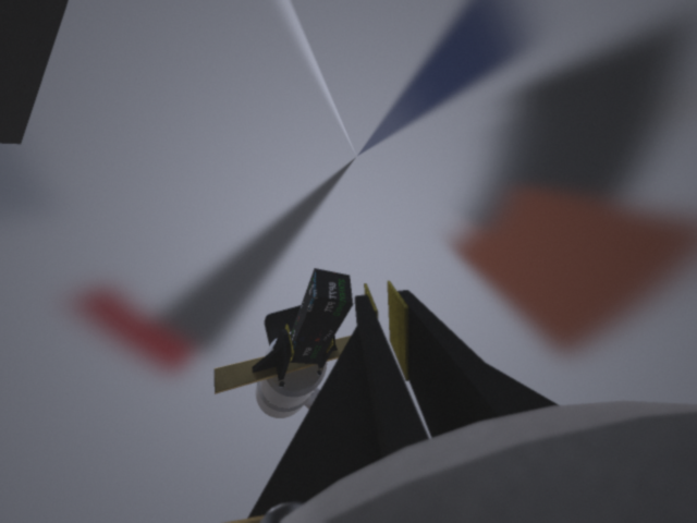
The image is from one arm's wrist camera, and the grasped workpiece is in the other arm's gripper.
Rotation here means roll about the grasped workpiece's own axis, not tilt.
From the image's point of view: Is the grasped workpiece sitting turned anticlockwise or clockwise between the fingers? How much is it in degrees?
clockwise, 19°
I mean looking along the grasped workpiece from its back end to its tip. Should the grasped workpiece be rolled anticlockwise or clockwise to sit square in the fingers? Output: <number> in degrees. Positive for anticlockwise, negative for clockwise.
-19
